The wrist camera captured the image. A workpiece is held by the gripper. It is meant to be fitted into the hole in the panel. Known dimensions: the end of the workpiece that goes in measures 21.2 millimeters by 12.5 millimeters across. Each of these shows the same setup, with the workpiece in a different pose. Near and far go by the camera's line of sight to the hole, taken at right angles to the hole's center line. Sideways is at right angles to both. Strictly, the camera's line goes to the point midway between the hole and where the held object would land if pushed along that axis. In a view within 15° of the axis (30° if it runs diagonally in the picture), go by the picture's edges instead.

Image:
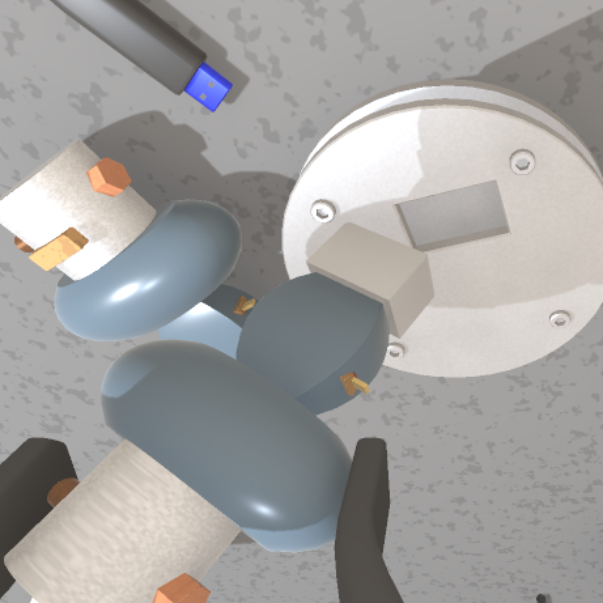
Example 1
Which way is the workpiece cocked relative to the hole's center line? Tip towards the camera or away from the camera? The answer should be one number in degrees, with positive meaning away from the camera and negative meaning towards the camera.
-17
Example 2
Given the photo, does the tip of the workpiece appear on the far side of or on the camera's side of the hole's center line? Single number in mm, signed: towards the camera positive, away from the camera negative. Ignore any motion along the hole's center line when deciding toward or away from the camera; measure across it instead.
-4.4
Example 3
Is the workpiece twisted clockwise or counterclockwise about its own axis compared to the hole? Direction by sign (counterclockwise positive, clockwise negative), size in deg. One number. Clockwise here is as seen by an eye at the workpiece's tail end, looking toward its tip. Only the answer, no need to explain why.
-14
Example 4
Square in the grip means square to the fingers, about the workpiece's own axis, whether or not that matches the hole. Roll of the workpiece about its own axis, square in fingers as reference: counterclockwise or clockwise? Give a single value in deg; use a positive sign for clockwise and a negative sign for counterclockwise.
-6
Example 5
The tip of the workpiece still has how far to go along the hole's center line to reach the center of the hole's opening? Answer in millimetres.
10.5 mm

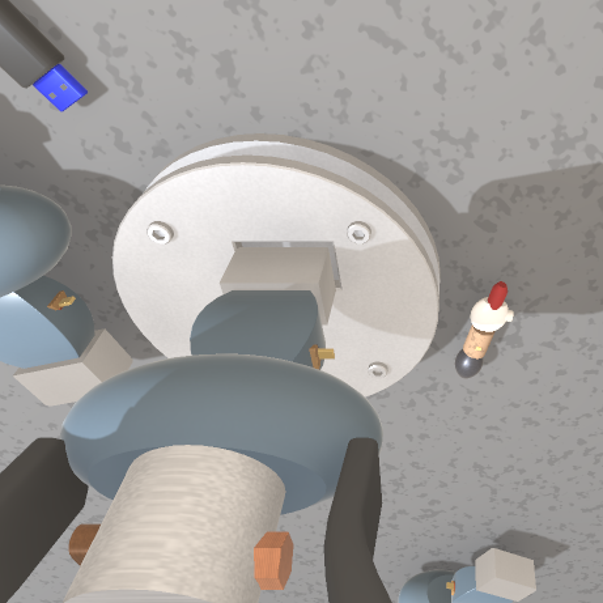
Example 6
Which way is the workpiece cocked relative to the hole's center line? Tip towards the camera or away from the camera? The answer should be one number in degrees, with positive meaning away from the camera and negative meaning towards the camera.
0
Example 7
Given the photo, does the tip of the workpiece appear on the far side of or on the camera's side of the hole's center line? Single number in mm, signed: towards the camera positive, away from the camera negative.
0.0
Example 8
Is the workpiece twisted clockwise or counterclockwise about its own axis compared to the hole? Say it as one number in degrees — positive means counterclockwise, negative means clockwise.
0
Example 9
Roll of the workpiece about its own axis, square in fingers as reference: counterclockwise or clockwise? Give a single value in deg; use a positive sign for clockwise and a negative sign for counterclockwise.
0
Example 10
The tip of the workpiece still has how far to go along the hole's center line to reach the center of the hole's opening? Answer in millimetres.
0.1 mm

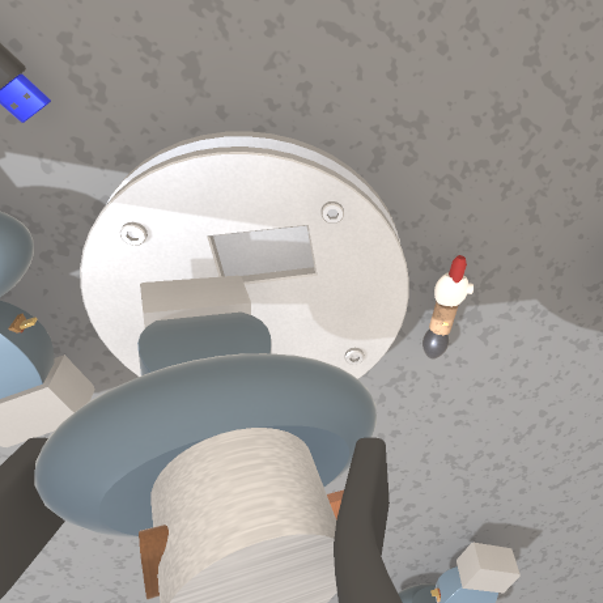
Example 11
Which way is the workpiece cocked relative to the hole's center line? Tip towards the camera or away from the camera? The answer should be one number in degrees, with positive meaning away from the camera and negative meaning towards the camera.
6
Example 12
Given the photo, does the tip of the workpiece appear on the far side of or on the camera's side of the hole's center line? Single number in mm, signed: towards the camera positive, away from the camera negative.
-10.4
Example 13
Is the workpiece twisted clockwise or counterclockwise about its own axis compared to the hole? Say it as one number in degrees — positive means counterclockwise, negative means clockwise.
-12
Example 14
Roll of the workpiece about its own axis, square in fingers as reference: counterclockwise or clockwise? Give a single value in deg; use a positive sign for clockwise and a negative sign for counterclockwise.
11
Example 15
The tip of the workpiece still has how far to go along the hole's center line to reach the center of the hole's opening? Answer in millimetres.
8.8 mm
